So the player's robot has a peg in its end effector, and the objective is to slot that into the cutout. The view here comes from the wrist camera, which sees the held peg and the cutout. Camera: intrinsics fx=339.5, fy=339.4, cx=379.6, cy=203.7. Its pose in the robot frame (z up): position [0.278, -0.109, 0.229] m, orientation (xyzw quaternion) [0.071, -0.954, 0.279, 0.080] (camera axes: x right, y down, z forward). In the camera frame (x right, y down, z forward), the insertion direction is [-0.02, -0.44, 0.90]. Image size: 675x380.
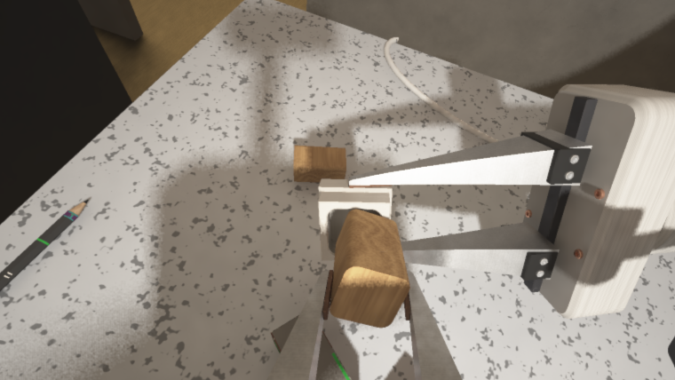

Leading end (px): x=366, y=236
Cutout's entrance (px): x=354, y=233
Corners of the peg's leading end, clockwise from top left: x=350, y=206, x=399, y=222, x=380, y=263, x=333, y=249
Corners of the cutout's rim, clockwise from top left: x=326, y=209, x=381, y=210, x=380, y=255, x=328, y=254
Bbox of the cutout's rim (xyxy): [326, 209, 381, 255]
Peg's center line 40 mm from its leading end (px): x=369, y=298
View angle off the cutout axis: 31°
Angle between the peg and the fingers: 5°
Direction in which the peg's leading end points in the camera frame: [-0.06, -0.44, 0.89]
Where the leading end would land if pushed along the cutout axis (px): x=366, y=233
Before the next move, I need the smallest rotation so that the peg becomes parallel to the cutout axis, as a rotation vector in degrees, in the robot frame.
[0, 1, -2]
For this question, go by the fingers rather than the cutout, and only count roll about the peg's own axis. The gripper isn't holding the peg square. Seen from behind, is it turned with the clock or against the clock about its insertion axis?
It's turned with the clock.
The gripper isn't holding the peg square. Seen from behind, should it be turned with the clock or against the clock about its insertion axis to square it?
It should be turned against the clock.
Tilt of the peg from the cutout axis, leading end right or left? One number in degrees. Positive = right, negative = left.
-2
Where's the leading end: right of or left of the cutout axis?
Right
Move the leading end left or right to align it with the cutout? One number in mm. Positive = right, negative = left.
-5.4
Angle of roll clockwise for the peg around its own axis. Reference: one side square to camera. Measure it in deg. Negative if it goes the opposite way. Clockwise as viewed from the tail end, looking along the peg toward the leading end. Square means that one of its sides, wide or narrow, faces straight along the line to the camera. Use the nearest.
23
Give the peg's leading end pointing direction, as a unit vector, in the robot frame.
[0.04, -0.85, -0.52]
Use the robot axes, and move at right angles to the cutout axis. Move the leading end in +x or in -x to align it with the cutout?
+x
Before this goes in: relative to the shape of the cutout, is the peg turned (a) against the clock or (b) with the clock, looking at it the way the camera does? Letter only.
b
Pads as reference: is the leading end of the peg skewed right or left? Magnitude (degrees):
Left, 2°
